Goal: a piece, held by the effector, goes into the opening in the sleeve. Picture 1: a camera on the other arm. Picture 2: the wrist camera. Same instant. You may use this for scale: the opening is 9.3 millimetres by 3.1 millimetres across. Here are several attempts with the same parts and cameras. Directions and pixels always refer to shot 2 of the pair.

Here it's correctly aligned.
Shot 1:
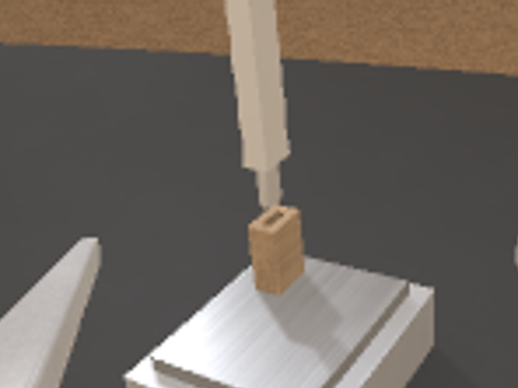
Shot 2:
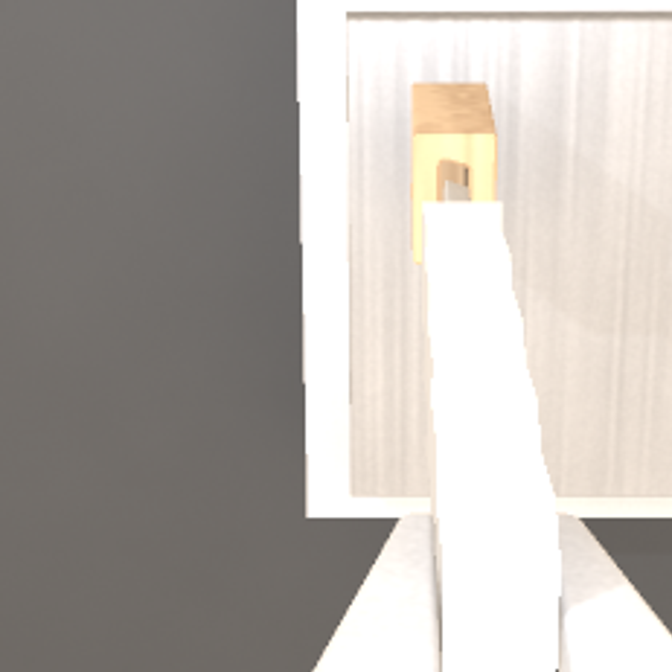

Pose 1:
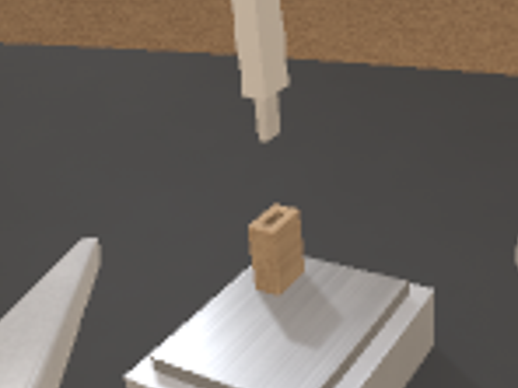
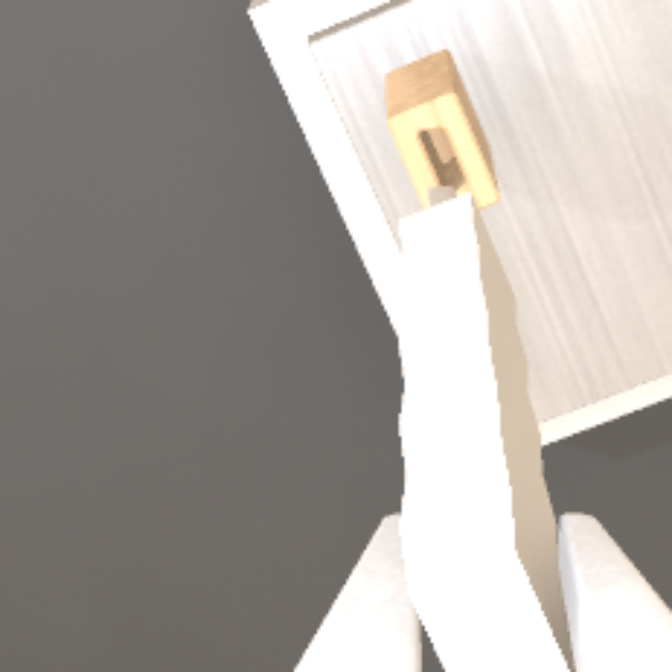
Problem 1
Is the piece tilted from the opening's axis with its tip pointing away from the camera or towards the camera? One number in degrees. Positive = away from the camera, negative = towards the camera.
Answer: 0.2
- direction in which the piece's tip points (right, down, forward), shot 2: [0.00, -0.37, 0.93]
